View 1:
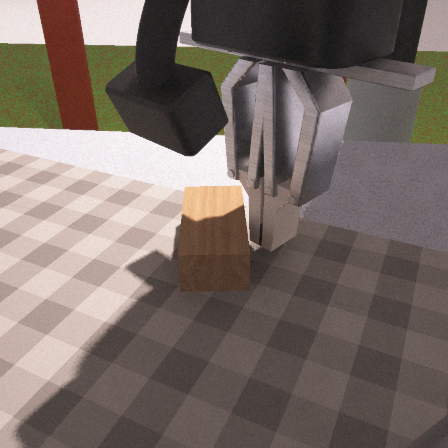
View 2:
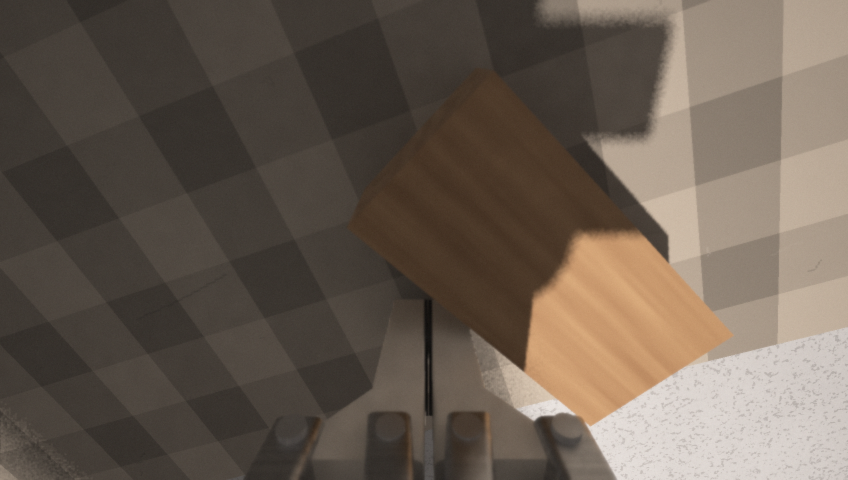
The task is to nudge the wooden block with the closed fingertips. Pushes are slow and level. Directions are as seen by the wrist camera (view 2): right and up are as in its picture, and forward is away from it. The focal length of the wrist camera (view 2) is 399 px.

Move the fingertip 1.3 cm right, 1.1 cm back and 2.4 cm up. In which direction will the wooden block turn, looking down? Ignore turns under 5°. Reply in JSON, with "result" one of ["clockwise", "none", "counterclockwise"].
{"result": "clockwise"}

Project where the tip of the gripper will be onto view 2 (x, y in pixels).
[484, 243]

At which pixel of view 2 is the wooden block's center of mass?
[536, 257]

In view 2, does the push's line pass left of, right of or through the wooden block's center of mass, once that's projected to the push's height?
Left of it

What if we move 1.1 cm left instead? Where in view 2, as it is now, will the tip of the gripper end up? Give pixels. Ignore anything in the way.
[385, 338]

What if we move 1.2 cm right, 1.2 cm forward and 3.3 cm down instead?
[468, 441]

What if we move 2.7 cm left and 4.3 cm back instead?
[251, 409]
